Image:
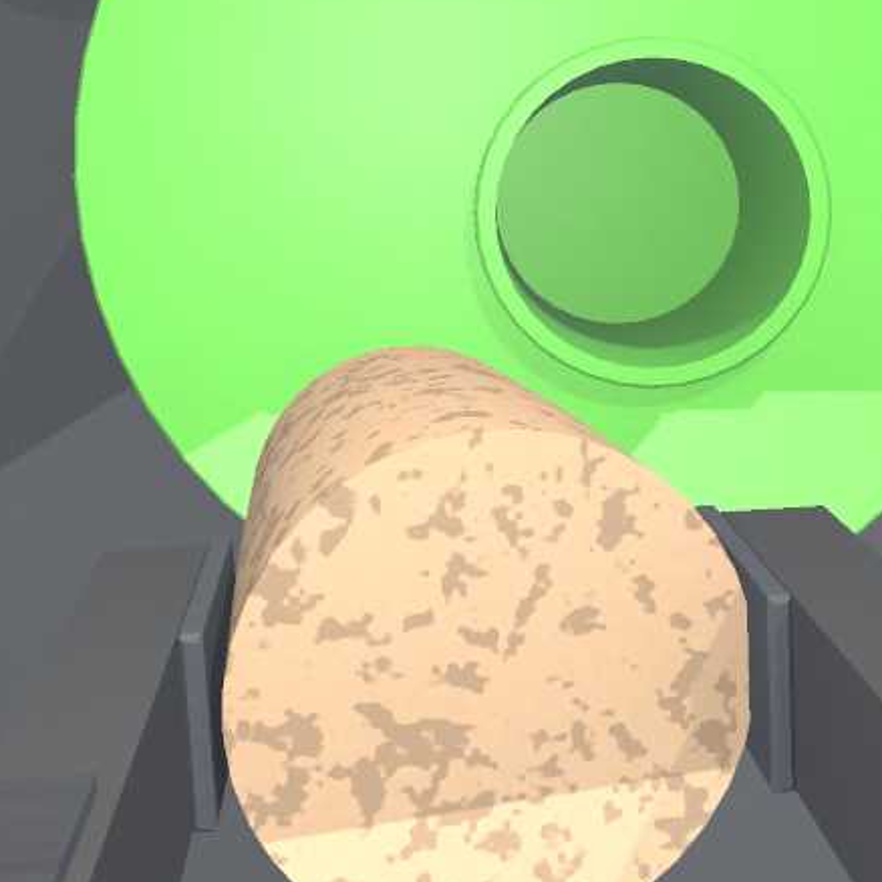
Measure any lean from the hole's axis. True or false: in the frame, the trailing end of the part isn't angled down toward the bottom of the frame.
False
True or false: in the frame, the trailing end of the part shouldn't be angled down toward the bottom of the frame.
True
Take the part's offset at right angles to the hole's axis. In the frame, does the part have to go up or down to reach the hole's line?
It has to go up in the frame.
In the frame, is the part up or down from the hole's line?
It's down from the line in the frame.
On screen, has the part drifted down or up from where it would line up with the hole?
Down
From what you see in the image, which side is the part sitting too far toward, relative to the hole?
The left
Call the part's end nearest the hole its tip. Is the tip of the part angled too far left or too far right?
Too far left
